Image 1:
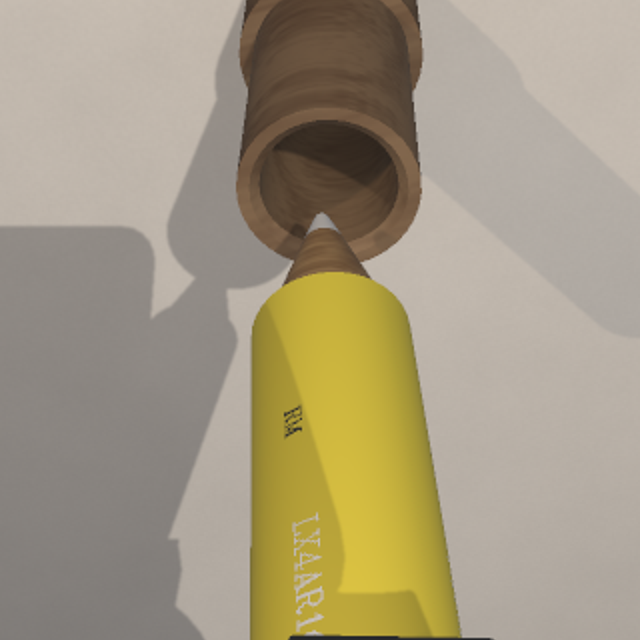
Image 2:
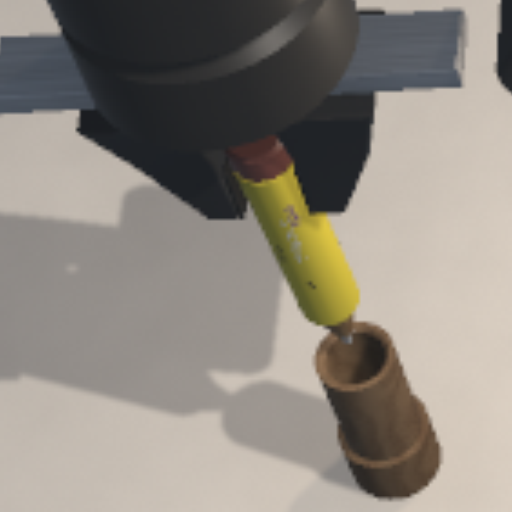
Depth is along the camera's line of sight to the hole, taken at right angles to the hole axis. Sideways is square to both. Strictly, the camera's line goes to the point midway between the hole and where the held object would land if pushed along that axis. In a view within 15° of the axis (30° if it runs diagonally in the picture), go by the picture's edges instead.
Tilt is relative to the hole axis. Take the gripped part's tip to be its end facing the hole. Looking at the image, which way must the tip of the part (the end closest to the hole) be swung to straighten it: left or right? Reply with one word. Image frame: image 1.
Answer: right
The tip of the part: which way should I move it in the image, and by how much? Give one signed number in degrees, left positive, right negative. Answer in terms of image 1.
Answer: -3.2°
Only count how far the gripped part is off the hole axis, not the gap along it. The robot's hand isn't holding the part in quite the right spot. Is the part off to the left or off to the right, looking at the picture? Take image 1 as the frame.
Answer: It's off to the left.
